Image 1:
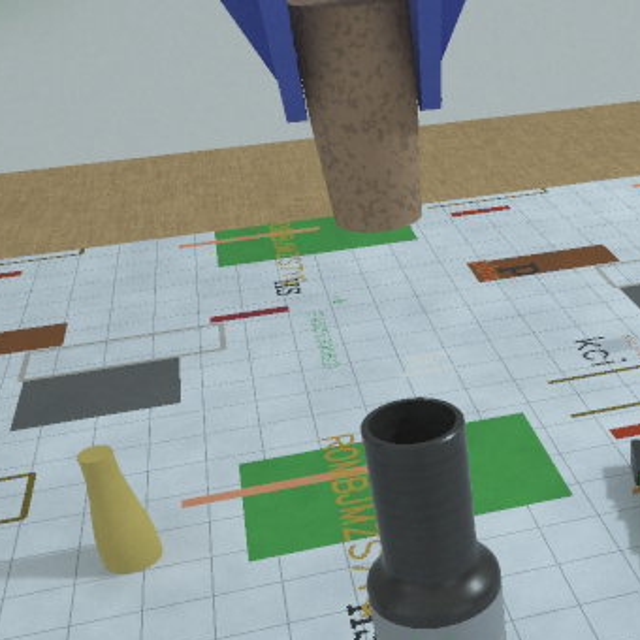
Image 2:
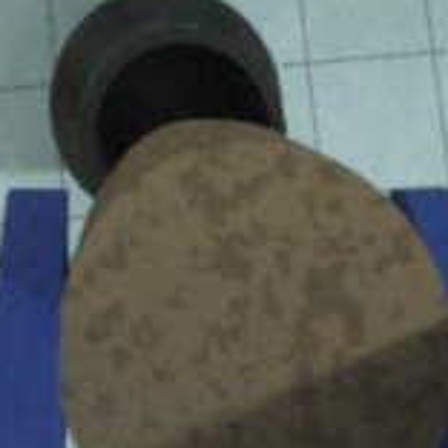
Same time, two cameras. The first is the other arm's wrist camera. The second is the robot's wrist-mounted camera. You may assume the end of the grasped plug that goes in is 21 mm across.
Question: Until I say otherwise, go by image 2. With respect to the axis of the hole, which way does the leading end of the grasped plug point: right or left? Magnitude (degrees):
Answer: 0°
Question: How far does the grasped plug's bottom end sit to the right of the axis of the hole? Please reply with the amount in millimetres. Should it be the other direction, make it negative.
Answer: -1.2
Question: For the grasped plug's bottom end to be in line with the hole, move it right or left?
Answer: right
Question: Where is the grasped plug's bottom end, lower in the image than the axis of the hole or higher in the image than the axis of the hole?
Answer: lower
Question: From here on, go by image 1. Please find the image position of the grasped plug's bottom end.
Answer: (378, 217)
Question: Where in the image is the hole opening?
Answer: (412, 421)
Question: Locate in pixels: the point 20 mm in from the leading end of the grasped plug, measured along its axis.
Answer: (364, 113)
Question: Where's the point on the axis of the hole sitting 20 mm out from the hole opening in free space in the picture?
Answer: (401, 345)
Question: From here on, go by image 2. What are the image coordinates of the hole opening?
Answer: (183, 133)
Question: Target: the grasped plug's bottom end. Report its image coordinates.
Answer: (203, 229)
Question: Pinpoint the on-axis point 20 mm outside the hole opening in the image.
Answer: (194, 151)
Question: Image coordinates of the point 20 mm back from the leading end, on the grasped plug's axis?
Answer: (224, 277)
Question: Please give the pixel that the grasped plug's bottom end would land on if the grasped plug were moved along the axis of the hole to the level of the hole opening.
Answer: (173, 160)
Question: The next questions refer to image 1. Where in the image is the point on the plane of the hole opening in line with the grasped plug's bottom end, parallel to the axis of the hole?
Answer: (408, 428)
